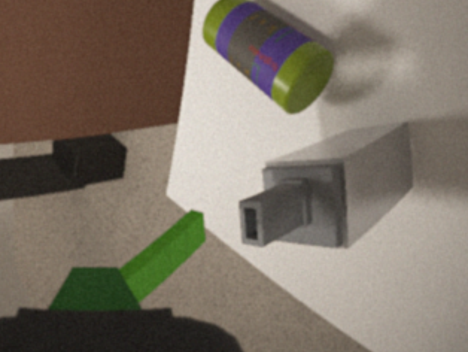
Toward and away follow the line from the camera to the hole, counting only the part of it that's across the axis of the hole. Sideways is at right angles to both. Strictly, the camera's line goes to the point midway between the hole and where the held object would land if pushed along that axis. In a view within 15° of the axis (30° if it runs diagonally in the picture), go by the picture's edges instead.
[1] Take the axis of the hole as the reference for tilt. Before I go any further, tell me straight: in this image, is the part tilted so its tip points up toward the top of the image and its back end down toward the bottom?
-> Yes

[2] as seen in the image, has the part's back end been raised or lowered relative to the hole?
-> it's been lowered.

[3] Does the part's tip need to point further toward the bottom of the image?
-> Yes

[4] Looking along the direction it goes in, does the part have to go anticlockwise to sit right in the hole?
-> Yes

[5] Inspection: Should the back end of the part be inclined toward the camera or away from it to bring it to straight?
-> The back end should be inclined 6° away from the camera.

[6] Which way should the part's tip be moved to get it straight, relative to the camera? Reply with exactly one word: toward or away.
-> toward

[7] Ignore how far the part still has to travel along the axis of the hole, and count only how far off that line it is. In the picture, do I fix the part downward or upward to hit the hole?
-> Fix it downward in the picture.

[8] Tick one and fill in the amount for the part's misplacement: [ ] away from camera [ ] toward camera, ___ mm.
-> Toward camera, 14.7 mm

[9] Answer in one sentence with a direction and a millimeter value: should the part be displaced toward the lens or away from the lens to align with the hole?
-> It should be displaced 14.7 mm away from the lens.
